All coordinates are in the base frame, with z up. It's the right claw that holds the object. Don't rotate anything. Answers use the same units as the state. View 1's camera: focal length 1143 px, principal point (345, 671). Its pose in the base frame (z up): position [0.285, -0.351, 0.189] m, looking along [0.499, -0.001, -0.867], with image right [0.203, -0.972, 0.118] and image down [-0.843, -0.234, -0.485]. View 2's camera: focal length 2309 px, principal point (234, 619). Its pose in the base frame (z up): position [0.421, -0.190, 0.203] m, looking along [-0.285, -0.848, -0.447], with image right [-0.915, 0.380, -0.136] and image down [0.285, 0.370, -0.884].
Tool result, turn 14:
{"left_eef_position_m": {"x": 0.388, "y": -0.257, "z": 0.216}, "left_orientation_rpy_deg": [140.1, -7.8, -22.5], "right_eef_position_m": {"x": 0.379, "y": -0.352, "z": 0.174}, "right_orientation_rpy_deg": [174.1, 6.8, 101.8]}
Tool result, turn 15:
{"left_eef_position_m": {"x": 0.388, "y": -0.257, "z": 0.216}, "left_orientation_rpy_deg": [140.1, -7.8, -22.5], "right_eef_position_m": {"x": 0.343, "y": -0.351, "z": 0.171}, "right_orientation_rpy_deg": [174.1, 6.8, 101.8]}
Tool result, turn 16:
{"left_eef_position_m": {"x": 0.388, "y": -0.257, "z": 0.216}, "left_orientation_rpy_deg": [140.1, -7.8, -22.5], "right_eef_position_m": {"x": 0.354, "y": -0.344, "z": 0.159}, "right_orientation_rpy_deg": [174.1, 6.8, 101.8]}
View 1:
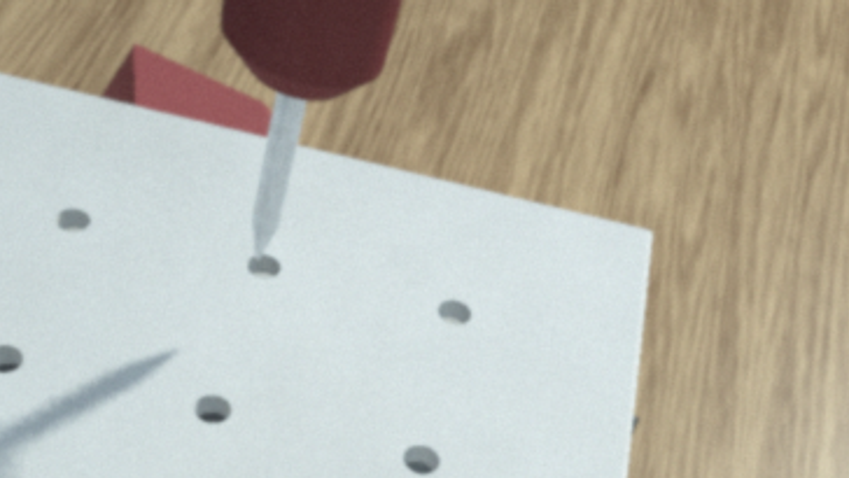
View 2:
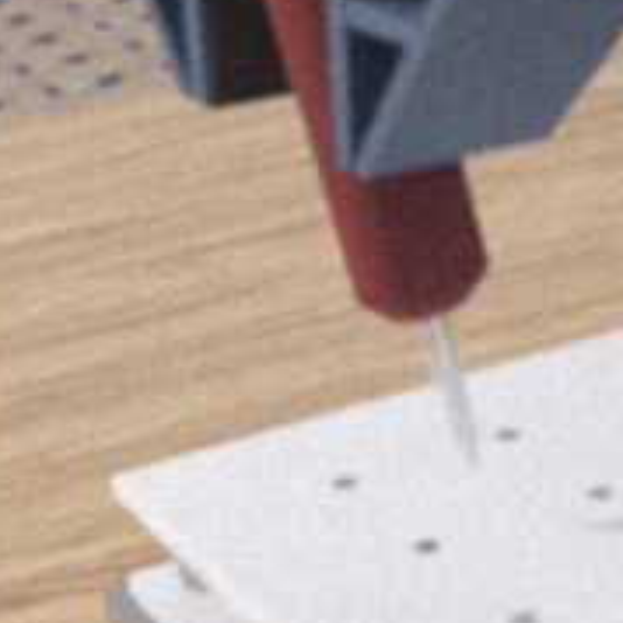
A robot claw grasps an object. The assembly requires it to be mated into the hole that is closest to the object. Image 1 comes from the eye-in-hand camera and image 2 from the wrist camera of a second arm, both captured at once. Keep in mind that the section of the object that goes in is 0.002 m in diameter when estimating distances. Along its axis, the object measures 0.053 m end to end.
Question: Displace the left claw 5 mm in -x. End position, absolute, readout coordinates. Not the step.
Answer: {"x": 0.383, "y": -0.257, "z": 0.216}
